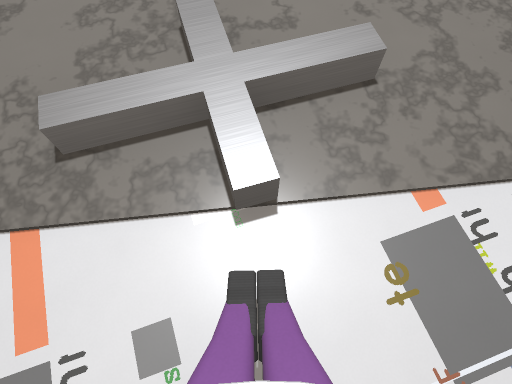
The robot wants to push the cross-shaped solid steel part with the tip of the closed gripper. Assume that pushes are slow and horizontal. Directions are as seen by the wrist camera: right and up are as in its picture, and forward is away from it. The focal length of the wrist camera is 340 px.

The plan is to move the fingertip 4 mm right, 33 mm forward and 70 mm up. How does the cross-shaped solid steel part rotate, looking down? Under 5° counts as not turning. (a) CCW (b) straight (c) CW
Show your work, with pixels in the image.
The push goes from (256, 283) to (266, 104).
In the image, it goes mostly up.
The center of mass is at (220, 86).
The push's line passes right of the center of mass.
Pushing up, right of the center of mass, turns it counterclockwise.
Answer: a
